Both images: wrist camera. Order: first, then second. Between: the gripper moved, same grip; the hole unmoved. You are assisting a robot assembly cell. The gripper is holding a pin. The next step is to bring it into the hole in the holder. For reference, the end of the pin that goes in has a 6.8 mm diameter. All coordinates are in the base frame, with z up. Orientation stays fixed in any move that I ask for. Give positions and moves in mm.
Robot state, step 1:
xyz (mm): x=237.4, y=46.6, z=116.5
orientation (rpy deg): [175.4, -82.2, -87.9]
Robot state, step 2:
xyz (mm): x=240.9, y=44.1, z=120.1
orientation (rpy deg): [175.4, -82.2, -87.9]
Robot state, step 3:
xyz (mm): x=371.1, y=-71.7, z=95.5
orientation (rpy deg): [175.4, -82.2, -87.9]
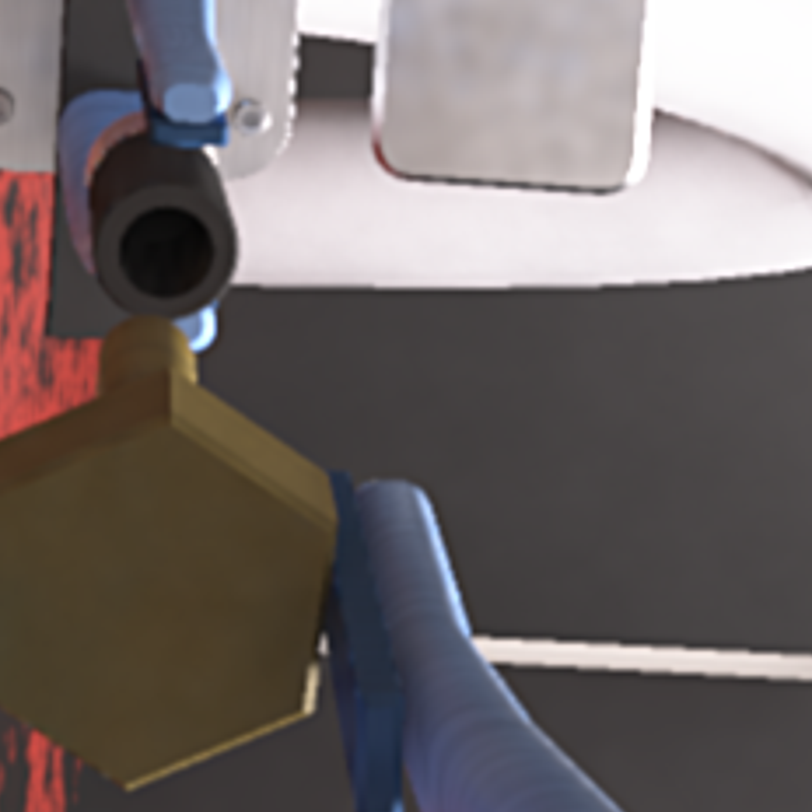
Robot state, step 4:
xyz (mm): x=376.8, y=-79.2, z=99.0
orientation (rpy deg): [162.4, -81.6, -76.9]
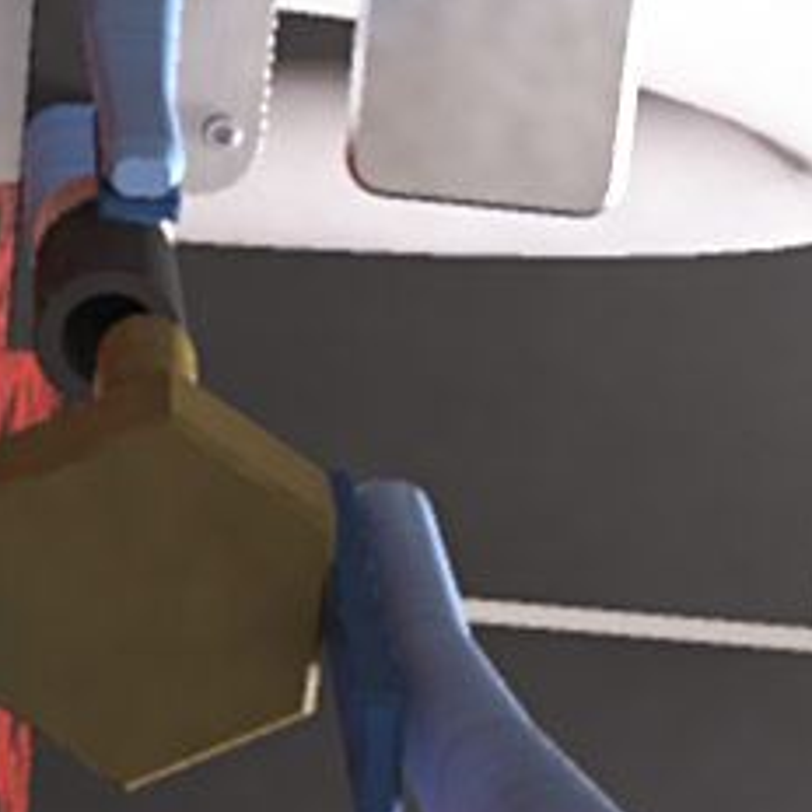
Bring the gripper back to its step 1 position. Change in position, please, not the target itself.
x=-139.4, y=125.8, z=17.5
